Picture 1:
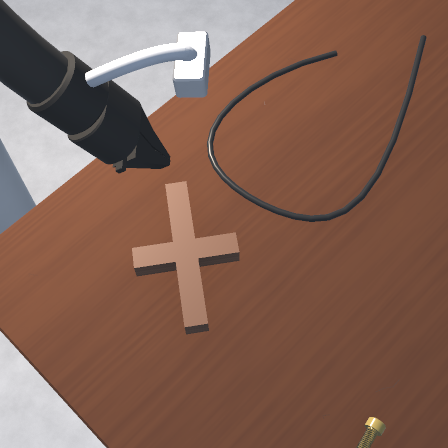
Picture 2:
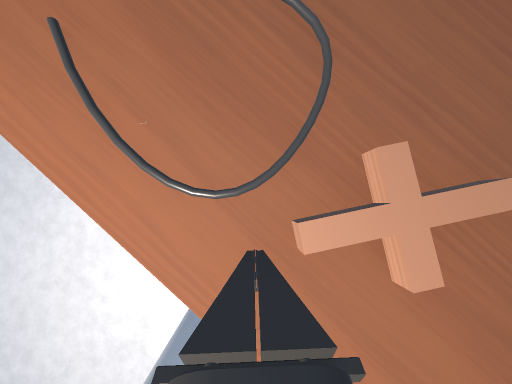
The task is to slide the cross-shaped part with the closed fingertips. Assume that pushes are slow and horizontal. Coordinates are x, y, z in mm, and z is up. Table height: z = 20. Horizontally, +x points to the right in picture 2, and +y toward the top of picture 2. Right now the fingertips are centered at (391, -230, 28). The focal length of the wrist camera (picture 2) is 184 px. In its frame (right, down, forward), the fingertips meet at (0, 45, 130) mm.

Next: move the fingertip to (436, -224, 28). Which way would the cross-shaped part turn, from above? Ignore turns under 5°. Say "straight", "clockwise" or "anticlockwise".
straight

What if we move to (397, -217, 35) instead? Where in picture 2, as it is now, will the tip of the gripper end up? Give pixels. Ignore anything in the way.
(264, 237)

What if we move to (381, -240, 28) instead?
(240, 268)
